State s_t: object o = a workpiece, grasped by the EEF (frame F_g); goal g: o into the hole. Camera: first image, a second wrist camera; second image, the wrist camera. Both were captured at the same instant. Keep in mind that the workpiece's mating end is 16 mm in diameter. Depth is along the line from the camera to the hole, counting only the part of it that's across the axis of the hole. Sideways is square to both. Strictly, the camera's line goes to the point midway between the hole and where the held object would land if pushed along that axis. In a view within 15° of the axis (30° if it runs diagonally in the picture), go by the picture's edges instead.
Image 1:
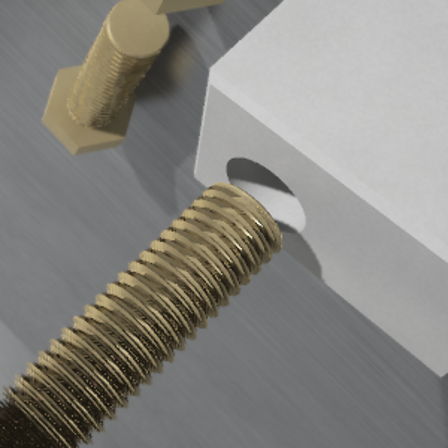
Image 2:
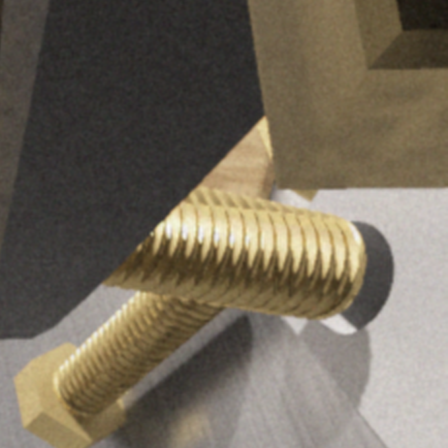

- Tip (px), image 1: [246, 215]
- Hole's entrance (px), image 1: [264, 195]
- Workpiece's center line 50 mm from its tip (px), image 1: [28, 434]
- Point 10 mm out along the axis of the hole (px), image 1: [225, 235]
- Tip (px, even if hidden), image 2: [325, 268]
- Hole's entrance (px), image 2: [347, 277]
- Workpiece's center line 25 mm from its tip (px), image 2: [185, 242]
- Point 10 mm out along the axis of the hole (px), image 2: [295, 267]
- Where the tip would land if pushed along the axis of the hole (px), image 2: [353, 273]
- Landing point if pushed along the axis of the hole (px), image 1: [267, 194]
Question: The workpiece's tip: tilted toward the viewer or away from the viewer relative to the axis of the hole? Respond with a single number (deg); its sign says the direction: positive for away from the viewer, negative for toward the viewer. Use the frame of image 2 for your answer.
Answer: 0
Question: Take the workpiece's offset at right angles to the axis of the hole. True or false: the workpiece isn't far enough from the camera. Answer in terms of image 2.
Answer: True
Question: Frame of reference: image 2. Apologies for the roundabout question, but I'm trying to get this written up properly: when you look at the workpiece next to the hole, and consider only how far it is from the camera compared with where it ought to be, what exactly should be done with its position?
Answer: Move it farther from the camera
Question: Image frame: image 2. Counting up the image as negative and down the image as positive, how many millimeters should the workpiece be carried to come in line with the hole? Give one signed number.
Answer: +0.6 mm
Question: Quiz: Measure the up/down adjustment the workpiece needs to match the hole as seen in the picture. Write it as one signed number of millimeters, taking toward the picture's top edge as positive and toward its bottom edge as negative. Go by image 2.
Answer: -0.6 mm
